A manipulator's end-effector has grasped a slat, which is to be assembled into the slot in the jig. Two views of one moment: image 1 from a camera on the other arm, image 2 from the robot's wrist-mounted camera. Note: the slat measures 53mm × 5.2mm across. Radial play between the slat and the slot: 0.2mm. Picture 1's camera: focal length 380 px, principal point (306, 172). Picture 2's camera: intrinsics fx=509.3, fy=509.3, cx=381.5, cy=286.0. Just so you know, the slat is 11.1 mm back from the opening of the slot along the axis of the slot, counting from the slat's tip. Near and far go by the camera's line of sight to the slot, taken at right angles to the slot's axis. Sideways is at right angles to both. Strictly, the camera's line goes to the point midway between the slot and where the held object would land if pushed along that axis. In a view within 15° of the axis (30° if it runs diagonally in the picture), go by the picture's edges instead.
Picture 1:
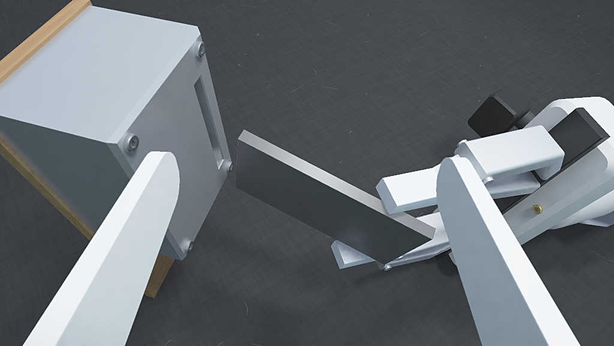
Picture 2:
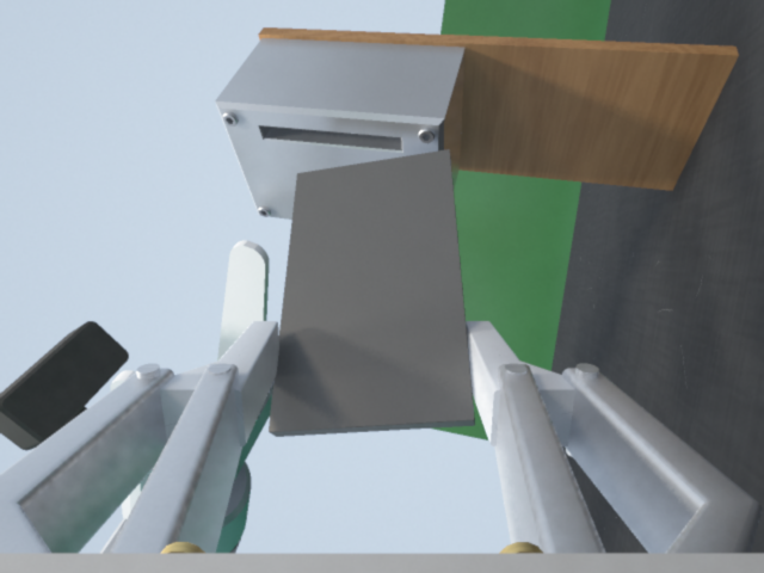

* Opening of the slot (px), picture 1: (211, 127)
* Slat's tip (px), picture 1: (239, 161)
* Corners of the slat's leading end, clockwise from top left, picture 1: (243, 129), (240, 179), (235, 187), (237, 138)
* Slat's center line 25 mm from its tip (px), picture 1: (285, 185)
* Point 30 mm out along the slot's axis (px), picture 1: (275, 143)
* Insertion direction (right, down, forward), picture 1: [-0.96, -0.24, 0.15]
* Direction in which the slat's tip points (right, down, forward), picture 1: [-0.89, -0.46, 0.03]
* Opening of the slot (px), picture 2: (329, 138)
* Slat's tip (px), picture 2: (372, 166)
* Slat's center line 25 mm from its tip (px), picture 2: (372, 224)
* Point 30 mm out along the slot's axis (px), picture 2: (301, 195)
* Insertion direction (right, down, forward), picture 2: [0.24, -0.78, 0.57]
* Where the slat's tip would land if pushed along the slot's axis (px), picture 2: (380, 146)
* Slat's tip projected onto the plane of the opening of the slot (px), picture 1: (217, 156)
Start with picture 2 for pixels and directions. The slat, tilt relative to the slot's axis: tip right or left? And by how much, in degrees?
15.2° left
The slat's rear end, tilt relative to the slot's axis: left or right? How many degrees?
15.2° right
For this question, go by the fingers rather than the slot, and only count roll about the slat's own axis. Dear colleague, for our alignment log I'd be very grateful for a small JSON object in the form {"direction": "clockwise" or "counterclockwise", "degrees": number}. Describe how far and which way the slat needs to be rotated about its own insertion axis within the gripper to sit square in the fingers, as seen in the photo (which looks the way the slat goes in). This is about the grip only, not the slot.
{"direction": "clockwise", "degrees": 12.4}
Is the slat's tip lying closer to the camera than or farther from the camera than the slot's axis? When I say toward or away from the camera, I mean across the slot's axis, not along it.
Closer
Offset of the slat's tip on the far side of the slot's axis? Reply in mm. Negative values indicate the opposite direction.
-7.4
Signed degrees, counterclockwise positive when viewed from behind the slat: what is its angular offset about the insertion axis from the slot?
+6.7
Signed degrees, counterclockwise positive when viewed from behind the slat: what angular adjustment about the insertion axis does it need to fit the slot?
-6.7
